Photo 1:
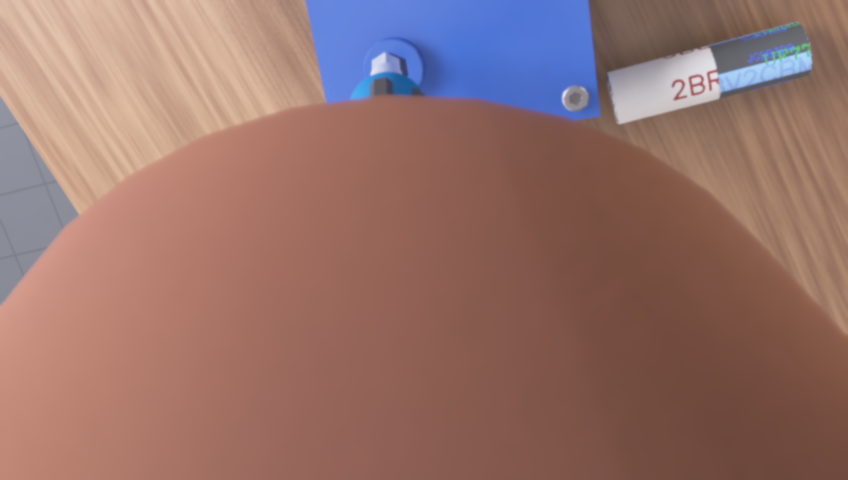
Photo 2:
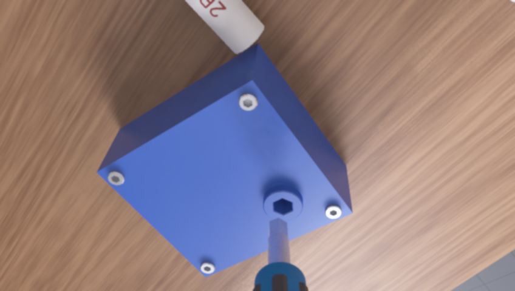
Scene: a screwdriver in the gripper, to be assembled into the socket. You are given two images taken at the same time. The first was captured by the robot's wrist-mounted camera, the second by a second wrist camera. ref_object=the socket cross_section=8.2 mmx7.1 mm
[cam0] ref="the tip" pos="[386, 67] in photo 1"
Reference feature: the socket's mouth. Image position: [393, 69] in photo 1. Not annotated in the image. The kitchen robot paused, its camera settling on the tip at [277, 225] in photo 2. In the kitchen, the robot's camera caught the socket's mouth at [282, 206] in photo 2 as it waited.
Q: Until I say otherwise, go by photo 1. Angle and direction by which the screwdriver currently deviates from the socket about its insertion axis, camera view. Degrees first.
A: 7.8° clockwise

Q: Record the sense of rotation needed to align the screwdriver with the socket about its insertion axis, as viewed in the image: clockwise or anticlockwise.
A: anticlockwise

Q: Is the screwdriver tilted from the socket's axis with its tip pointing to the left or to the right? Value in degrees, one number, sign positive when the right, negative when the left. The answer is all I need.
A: -10.0

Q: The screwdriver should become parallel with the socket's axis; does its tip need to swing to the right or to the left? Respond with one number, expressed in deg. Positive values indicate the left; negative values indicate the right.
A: -10.0

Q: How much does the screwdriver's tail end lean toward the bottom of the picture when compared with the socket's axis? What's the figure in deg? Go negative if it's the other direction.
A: 7.5

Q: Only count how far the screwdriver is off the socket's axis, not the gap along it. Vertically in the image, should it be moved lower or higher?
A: Lower
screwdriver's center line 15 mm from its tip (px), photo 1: [386, 84]
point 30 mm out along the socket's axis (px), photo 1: [370, 88]
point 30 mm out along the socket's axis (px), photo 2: [280, 267]
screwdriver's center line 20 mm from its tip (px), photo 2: [279, 257]
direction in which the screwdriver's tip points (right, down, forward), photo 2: [0.02, -0.38, 0.93]
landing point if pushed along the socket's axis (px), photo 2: [278, 208]
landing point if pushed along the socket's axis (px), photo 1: [392, 62]
